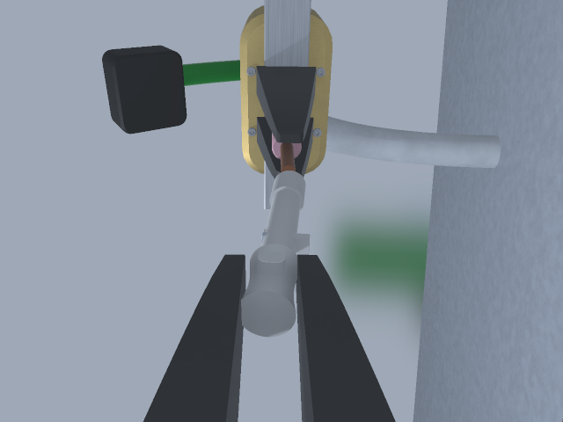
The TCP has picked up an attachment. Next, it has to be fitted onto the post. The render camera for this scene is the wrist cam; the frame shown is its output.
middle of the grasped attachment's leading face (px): (289, 184)
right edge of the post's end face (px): (295, 171)
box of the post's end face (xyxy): [281, 165, 295, 178]
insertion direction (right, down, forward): [-0.02, -0.48, 0.88]
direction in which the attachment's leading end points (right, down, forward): [0.09, -0.48, 0.87]
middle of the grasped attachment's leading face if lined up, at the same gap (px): (290, 195)
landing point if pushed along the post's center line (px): (288, 162)

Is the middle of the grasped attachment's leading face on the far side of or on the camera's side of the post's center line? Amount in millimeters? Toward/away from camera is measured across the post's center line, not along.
camera's side, 4.2 mm

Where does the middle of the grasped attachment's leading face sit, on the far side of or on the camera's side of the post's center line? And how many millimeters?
camera's side, 4.2 mm

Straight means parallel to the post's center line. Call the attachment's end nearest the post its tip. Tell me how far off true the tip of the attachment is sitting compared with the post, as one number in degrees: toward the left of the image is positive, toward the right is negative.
-6.2°
